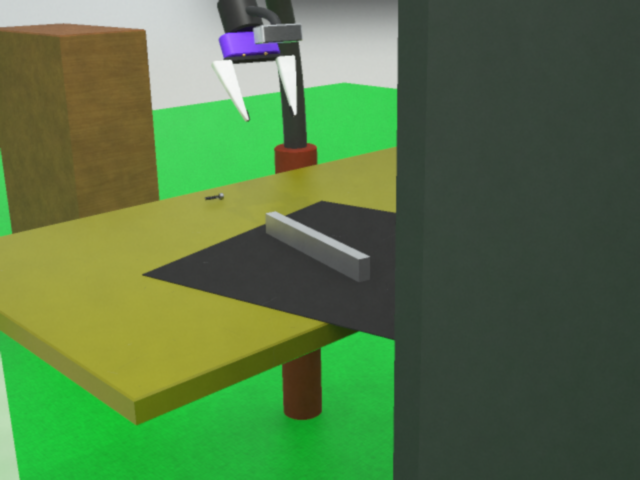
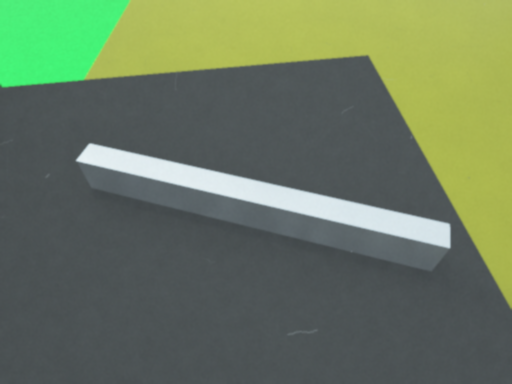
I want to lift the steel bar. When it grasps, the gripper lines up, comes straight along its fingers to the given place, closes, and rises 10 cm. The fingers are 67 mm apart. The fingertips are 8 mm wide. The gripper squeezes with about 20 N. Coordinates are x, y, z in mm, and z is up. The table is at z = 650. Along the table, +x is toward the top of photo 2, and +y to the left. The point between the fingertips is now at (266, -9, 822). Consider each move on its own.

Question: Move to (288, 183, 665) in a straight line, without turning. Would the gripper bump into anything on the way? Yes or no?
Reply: Yes

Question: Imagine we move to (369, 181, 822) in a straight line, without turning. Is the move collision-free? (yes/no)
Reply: yes

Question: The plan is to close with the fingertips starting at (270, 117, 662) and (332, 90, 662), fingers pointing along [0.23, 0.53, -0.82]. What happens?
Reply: It's held firmly, and lifts cleanly.
